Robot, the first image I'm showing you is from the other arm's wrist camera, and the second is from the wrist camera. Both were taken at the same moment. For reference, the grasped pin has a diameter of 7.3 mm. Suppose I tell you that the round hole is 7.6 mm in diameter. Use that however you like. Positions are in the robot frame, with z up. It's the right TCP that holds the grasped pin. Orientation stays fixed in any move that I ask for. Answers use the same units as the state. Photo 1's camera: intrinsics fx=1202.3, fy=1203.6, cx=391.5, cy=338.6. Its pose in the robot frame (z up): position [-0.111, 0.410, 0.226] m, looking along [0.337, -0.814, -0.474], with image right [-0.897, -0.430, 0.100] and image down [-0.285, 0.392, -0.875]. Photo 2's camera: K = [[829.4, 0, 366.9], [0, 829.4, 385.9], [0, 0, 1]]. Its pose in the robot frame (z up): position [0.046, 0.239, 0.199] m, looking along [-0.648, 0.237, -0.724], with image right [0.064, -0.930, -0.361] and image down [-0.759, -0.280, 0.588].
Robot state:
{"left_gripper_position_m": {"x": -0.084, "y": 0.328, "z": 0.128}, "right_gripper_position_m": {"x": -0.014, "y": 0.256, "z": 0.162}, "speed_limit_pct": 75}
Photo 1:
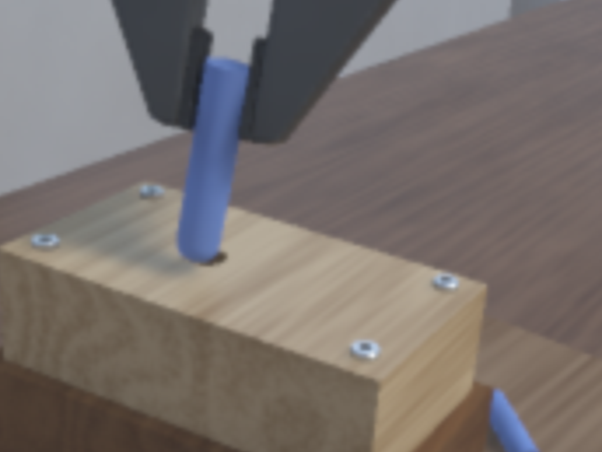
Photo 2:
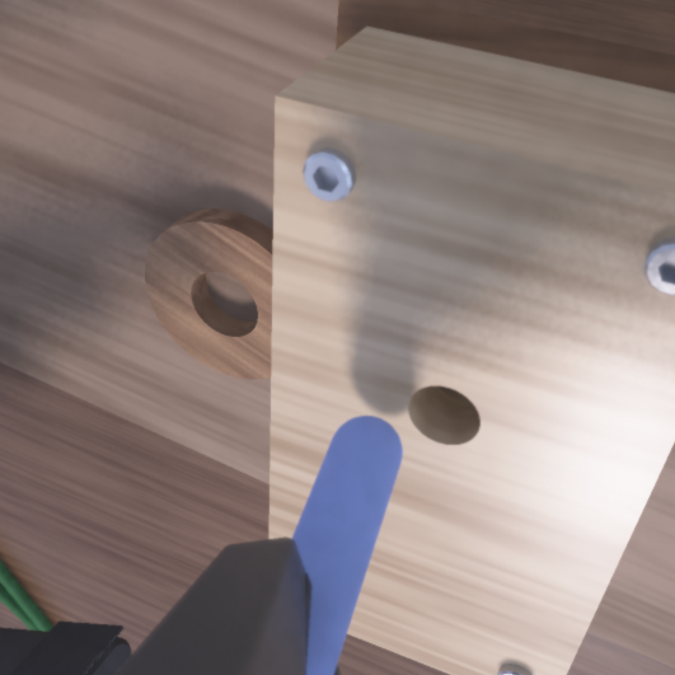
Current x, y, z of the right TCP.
{"x": -0.014, "y": 0.256, "z": 0.162}
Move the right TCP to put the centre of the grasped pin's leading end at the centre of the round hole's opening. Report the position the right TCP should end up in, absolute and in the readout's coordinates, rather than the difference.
{"x": -0.012, "y": 0.250, "z": 0.160}
